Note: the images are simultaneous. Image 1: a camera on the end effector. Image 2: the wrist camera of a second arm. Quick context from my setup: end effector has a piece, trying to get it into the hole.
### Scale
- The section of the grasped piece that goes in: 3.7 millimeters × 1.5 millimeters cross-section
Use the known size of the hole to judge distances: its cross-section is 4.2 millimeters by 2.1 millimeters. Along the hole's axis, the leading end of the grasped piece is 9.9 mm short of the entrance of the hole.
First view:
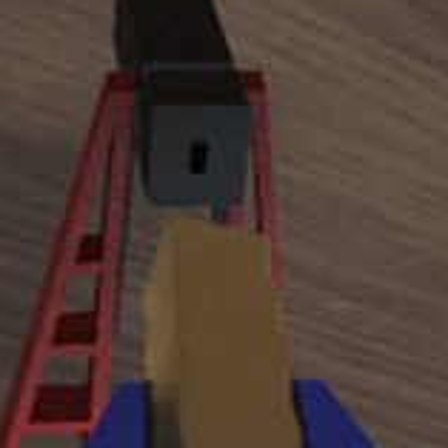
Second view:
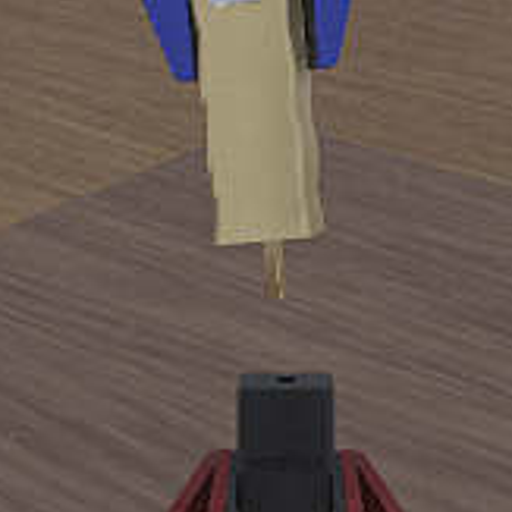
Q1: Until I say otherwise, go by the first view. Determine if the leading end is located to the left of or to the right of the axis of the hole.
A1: Left

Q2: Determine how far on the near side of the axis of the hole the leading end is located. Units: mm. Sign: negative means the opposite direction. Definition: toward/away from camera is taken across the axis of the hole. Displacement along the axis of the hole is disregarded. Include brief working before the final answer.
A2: The first view: leading end at x=202, y=230, hole at x=198, y=157
The second view: leading end at x=277, y=297, hole at x=285, y=379
Let g be the gap along the axis, d the offset away from the first view's camera, and s the offset to the right in the first view
s ≈ -1.7 mm
In the first view it looks 7.3 mm out along the axis: 0.55 g + 0.83 d + 0.01 s = 7.3
In the second view it looks 9.3 mm out along the axis: 0.99 g - 0.15 d + 0.05 s = 9.3
Solving: g = 9.8 mm, d = 2.3 mm
So: -2.3
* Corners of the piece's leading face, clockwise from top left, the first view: x=200, y=214, x=214, y=217, x=205, y=245, x=191, y=242
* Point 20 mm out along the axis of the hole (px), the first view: x=229, y=267
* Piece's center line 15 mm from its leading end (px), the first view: x=211, y=324
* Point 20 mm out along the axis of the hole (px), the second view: x=285, y=207
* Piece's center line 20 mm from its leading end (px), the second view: x=260, y=119
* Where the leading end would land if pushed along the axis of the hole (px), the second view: x=277, y=383
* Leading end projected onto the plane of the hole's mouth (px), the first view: x=188, y=177
